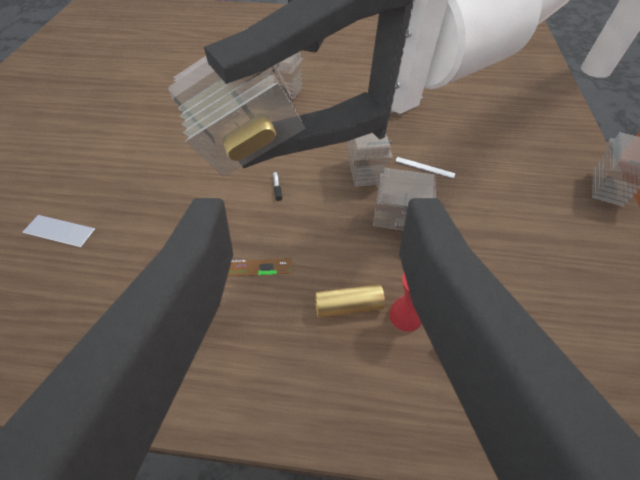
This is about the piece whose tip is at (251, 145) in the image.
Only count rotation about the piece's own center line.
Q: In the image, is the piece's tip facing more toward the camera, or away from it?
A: toward

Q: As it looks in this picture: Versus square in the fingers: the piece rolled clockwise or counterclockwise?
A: counterclockwise
